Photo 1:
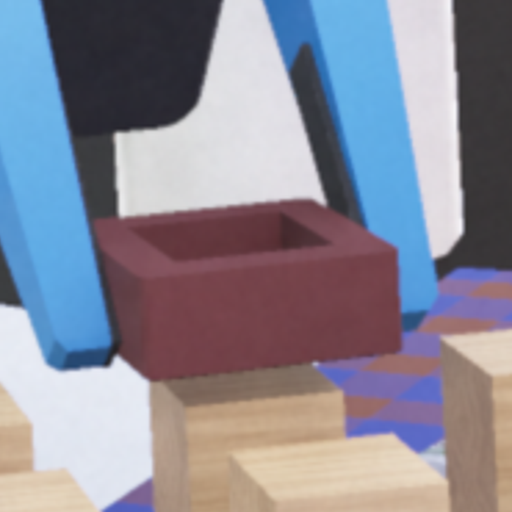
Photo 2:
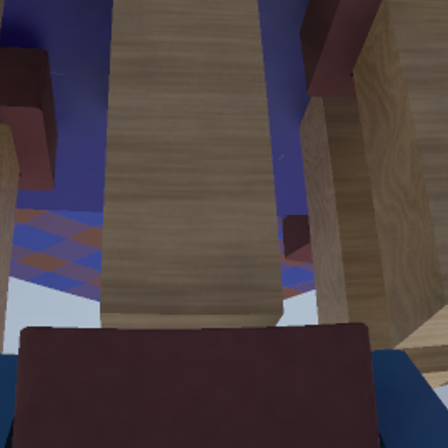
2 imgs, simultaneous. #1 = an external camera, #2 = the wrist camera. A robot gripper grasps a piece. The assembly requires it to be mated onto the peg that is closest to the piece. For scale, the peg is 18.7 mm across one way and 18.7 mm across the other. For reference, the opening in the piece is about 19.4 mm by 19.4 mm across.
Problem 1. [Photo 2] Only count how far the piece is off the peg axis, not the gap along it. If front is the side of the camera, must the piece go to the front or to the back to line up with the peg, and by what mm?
To the back, 4 mm.
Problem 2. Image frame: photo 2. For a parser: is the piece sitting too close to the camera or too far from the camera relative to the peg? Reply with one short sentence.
It is too close to the camera.
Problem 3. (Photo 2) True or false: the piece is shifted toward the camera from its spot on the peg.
True
